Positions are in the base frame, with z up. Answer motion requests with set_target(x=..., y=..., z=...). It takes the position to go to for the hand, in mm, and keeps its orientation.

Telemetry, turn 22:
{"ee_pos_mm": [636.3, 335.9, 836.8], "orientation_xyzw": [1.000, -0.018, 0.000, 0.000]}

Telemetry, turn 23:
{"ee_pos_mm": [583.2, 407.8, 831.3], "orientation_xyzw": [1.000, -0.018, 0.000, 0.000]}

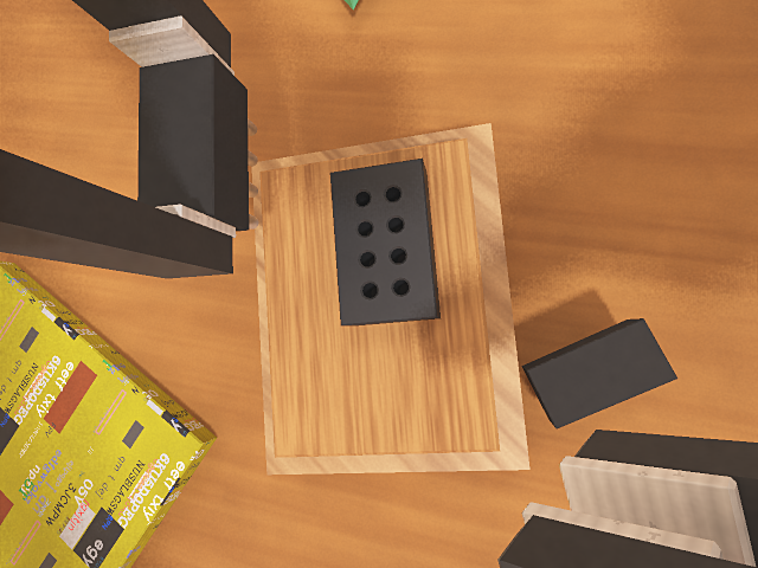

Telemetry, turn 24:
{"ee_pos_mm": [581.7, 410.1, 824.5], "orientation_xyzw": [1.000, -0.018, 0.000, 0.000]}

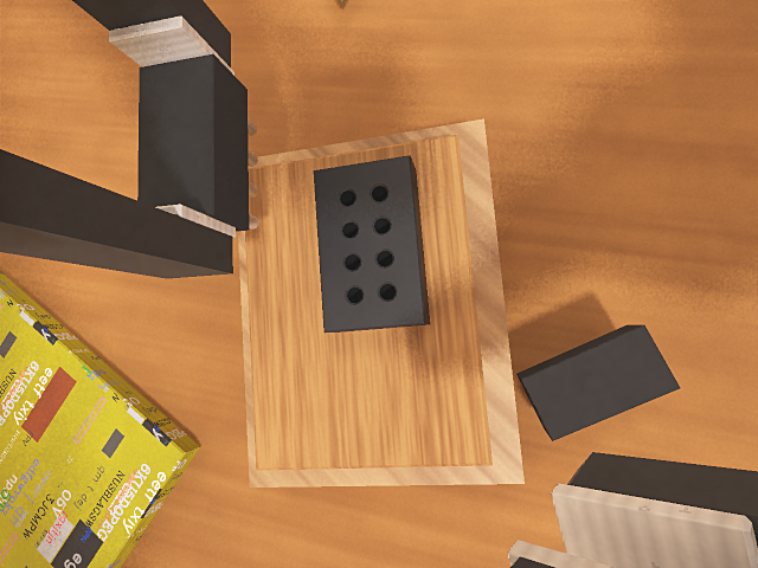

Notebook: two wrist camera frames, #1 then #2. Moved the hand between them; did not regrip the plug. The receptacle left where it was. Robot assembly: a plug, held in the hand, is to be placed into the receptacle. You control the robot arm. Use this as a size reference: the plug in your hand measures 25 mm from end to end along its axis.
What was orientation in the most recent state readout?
[1.000, -0.018, 0.000, 0.000]

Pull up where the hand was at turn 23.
[583.2, 407.8, 831.3]
